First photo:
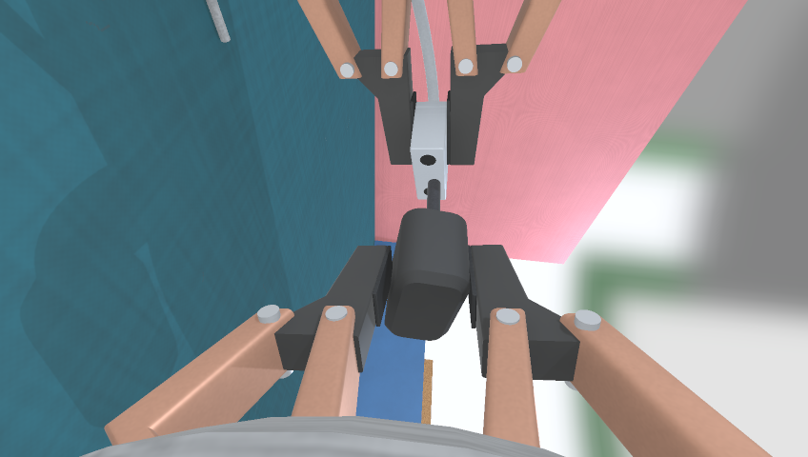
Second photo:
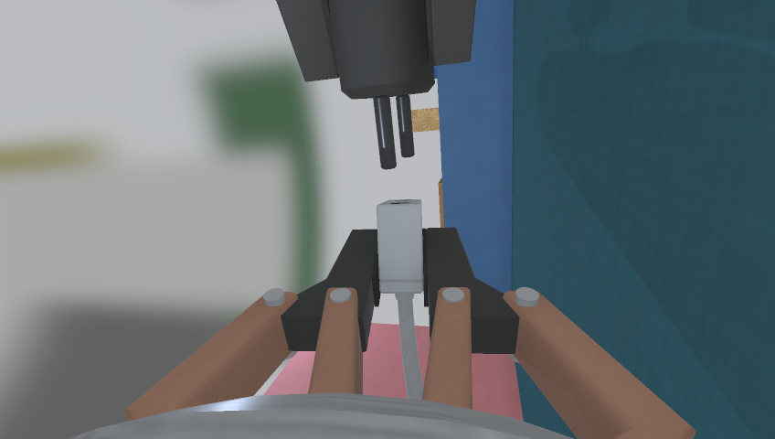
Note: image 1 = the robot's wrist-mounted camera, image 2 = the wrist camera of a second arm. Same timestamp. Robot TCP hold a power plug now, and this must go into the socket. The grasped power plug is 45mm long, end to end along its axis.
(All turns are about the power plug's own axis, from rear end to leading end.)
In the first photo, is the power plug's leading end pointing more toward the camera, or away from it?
away
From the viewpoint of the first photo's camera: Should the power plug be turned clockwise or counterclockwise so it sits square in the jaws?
counterclockwise
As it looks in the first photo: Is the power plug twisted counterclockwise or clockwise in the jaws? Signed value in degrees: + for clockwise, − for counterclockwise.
15
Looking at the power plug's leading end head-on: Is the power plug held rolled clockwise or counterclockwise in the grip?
counterclockwise
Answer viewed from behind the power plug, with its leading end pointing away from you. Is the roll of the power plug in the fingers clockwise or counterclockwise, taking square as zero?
clockwise
